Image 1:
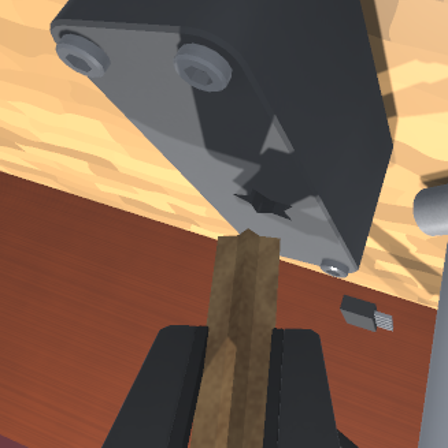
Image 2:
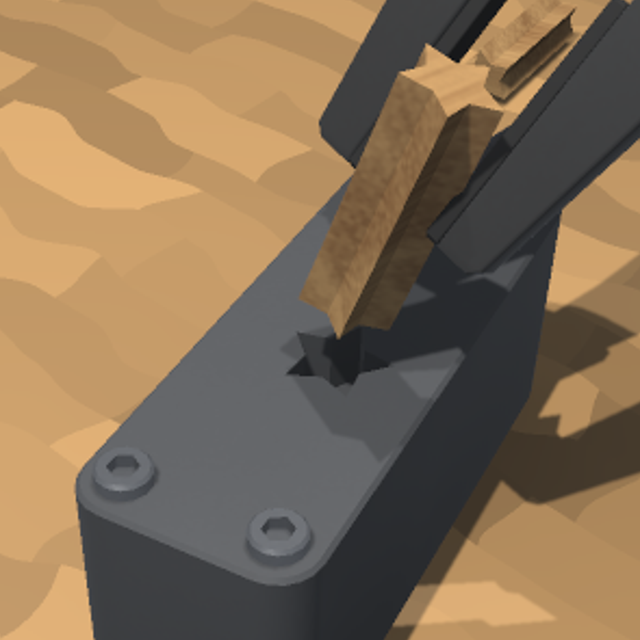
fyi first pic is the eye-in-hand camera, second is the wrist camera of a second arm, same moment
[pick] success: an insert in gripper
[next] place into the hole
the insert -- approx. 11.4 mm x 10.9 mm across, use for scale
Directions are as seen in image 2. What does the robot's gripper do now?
Swing the insert's back end 16° left and 8° away from the camera, pivoting on its leading end. Roll it 17° counterclockwise, as seen from its back end. Shift the insert 0.8 mm left and 0.8 mm towards the camera. Then guide it straight in.
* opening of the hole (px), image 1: [265, 204]
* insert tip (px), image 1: [249, 241]
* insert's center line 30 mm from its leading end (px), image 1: [232, 428]
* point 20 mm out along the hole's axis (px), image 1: [224, 305]
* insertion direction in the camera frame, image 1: [0.32, -0.82, 0.47]
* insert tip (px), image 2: [346, 303]
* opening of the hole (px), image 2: [336, 358]
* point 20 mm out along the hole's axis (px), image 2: [342, 224]
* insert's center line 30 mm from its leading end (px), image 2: [438, 113]
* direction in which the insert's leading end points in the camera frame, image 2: [-0.30, 0.63, 0.72]
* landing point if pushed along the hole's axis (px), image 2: [343, 354]
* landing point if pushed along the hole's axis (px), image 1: [265, 202]
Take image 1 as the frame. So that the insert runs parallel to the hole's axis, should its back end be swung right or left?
left
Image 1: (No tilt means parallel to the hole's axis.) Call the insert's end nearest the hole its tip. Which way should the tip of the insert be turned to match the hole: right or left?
Right
